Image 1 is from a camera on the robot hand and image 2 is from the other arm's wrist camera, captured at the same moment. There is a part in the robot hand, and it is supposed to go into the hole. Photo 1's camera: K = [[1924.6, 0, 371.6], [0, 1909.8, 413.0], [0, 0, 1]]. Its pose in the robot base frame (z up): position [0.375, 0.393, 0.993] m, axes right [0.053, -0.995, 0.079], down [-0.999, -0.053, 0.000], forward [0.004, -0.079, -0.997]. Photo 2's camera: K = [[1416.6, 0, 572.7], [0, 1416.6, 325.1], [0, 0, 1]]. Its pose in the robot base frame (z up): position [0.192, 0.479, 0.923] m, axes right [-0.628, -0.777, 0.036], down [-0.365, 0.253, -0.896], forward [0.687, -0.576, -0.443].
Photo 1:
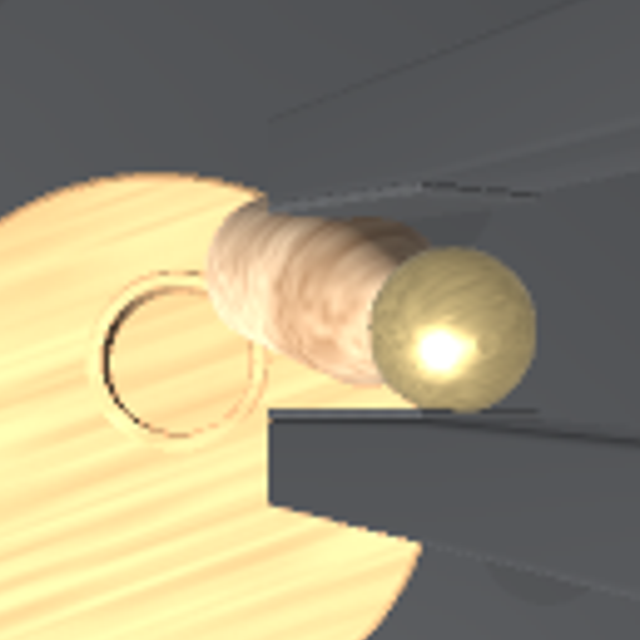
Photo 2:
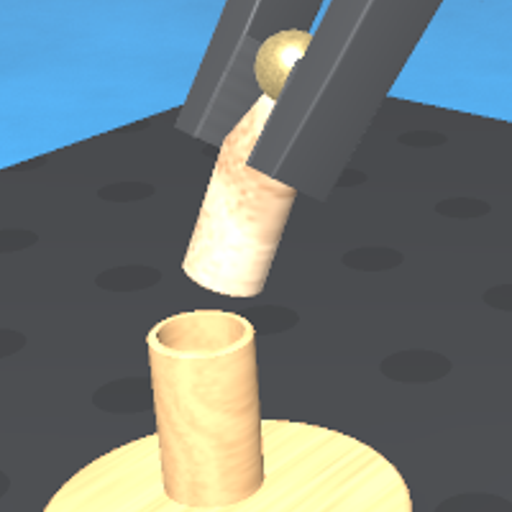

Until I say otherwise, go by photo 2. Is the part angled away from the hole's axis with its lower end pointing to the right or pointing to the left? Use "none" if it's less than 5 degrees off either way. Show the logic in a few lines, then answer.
Lower end at (222, 278)
30 mm back along its center line: (279, 110)
If it were straight, that would be at (207, 100)
The difference has a component of 70.9 px to the right
At about 6.65 px/mm, that's 70.9 / 6.65 = 10.7 mm
Its rear end leans asin(10.7 / 30) = 21° that way, so its lower end points to the left
Answer: left
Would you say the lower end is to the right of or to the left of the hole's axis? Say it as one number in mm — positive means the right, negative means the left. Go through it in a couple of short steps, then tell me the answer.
Lower end at (222, 278), hole at (201, 332)
Gap along the axis ≈ 4.0 mm
Pushed straight in, it lands at (223, 300)
Its miss has a component of 25.5 px to the right
Scale that way ≈ 6.45 px/mm
Offset = 25.5 / 6.45 = 4.0 mm
Answer: 4.0
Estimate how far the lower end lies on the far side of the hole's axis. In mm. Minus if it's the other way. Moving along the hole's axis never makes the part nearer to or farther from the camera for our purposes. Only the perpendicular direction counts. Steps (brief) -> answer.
Lower end at (222, 278), hole at (201, 332)
Gap along the axis ≈ 4.0 mm
Pushed straight in, it lands at (223, 300)
Its miss has a component of 29.5 px further from the camera
Scale that way ≈ 2.7 px/mm
Offset = 29.5 / 2.7 = 10.9 mm
Answer: 10.9
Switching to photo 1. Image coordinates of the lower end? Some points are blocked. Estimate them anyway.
(275, 268)
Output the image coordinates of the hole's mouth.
(178, 359)
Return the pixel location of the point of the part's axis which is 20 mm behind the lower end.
(360, 298)
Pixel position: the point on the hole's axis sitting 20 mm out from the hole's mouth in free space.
(172, 352)
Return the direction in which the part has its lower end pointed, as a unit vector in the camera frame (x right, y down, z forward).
[-0.38, -0.19, 0.91]
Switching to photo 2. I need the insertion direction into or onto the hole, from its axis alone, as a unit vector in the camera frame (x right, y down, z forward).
[-0.04, 0.90, 0.44]
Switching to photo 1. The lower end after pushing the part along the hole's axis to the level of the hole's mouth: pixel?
(274, 272)
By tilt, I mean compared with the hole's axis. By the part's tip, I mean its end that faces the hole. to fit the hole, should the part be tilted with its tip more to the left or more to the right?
right
